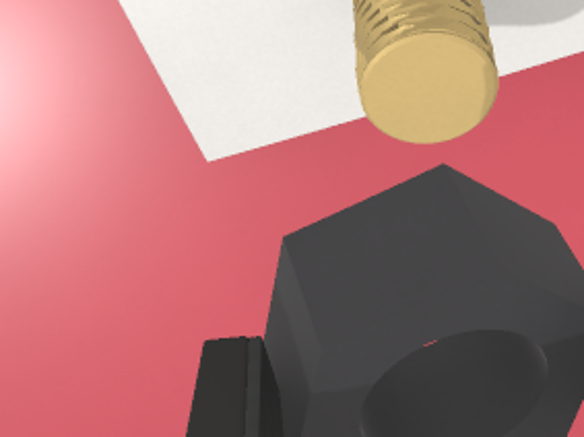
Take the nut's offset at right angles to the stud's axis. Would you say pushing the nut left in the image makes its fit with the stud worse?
Yes
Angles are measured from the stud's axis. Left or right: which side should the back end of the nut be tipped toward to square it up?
Left
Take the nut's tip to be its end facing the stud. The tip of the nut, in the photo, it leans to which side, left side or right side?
left
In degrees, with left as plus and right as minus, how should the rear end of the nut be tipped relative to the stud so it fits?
+14°
